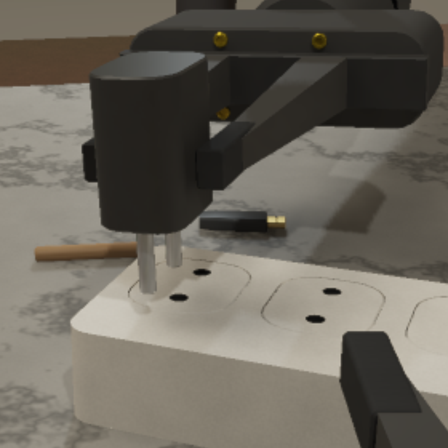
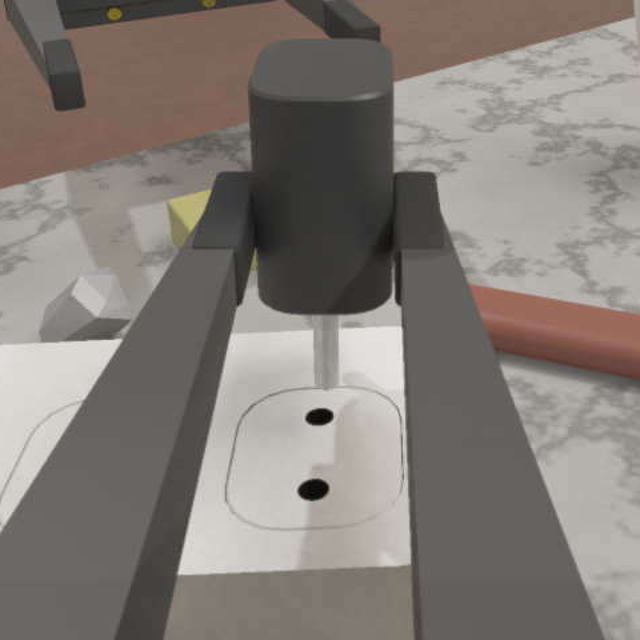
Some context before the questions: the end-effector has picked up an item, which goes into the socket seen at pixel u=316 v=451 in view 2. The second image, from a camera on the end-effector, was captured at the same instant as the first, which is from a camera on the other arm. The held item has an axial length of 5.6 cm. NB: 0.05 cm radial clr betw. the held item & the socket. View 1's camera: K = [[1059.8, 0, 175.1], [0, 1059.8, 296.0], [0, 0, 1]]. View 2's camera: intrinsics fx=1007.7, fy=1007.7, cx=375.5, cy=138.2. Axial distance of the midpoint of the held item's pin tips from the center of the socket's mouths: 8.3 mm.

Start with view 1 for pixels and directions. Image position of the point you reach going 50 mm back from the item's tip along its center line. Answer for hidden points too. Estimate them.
(150,89)
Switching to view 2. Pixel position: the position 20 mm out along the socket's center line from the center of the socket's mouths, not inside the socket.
(307,353)
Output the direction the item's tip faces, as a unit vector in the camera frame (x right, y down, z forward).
[0.00, 0.93, 0.37]
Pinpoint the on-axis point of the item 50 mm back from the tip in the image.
(324,100)
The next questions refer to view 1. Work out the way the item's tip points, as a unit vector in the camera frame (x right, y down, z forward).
[0.05, 0.92, 0.39]
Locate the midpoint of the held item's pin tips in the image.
(161,278)
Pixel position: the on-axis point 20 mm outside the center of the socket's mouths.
(191,217)
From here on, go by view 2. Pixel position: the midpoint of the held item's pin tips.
(329,354)
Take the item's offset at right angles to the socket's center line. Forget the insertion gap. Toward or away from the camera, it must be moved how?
Toward the camera
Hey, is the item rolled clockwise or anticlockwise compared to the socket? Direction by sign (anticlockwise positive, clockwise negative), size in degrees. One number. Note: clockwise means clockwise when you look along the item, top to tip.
0.1
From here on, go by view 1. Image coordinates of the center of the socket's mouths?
(190,284)
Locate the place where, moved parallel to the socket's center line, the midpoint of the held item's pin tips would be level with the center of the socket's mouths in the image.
(161,307)
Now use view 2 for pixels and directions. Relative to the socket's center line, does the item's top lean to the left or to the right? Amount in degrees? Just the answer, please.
right, 3.2°
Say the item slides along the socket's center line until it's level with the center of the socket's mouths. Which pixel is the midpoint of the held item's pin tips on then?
(332,391)
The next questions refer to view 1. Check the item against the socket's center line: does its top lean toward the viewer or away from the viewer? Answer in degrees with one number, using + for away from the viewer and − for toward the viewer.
1.0
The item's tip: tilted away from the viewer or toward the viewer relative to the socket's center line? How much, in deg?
toward, 1.0°
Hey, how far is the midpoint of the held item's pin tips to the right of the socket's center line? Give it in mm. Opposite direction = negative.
-7.8
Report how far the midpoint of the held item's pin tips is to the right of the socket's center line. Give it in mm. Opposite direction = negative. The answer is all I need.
-7.8
